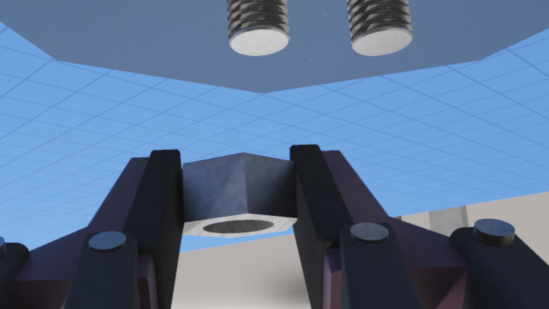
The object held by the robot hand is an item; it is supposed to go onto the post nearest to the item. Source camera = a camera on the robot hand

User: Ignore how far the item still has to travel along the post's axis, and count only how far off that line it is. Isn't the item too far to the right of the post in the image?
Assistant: No
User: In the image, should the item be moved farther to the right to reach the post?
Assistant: Yes
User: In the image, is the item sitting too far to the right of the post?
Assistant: No
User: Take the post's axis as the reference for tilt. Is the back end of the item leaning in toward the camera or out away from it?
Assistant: toward
